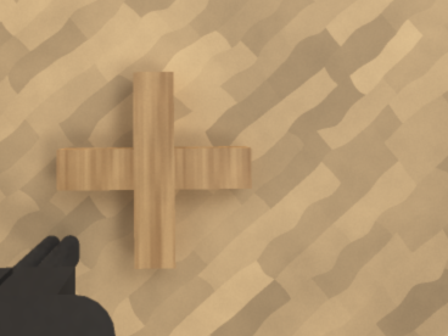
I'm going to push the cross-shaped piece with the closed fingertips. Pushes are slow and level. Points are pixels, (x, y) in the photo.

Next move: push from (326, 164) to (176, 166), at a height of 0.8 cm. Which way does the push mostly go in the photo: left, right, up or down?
left

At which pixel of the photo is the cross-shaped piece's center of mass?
(154, 167)

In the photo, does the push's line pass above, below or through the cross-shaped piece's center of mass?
Through it

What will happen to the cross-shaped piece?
It slides along with almost no turn.
